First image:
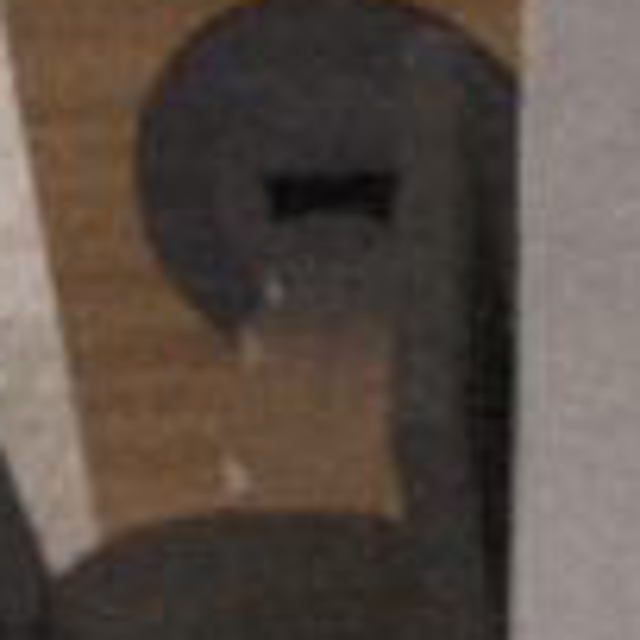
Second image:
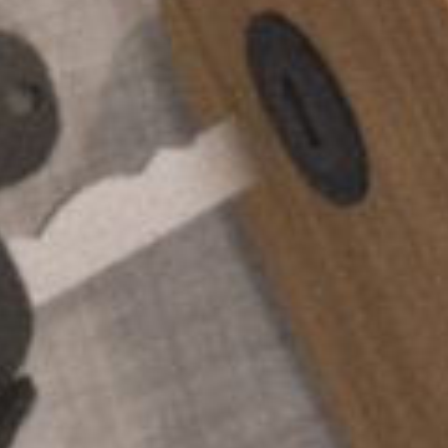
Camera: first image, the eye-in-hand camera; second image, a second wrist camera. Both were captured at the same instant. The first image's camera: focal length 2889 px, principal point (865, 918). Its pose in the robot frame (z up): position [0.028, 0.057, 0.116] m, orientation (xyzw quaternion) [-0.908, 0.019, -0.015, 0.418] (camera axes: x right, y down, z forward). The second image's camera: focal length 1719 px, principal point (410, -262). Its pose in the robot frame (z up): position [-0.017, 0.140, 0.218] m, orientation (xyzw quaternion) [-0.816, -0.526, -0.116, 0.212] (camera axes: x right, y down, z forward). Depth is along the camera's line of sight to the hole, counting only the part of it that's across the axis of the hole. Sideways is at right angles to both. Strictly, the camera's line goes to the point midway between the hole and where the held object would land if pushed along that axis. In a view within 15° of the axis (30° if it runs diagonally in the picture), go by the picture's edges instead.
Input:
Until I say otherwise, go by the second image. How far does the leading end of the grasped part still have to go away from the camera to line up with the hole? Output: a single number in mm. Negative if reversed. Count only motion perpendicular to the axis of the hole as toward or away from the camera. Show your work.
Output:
The second image: leading end at (269, 128), hole at (300, 111)
The first image: leading end at (338, 233), hole at (344, 196)
Let g be the gap along the axis, d the offset away from the second image's camera, and s the offset downward in the second image
s ≈ 0.0 mm
In the second image it looks 3.7 mm out along the axis: 0.94 g + 0.33 d = 3.7
In the first image it looks 1.9 mm out along the axis: 0.46 g + 0.81 d - 0.36 s = 1.9
Solving: g = 3.9 mm, d = 0.1 mm
Final answer: -0.1

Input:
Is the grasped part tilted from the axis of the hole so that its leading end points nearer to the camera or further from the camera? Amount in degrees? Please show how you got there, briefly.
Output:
If it were straight, the grasped part would be seen about 72° from end-on
It's seen about 72° from end-on
Its rear end leans 72 - 72 = 0°
Final answer: 0 deg

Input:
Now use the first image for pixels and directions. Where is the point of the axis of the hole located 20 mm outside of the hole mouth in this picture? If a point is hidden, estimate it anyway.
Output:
(308, 389)

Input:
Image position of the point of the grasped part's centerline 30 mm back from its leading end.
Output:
(280, 552)

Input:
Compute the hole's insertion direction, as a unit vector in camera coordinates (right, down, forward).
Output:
[-0.05, -0.65, 0.76]

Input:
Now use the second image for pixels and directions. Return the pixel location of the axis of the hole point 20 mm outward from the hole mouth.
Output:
(133, 203)

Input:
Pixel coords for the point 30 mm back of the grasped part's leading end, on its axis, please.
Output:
(6, 273)

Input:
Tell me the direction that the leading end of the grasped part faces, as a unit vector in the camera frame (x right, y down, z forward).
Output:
[0.81, -0.36, 0.47]

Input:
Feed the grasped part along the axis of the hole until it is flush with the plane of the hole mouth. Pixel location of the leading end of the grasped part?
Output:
(300, 111)

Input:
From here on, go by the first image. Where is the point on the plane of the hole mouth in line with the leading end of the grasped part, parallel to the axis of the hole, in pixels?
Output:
(344, 199)
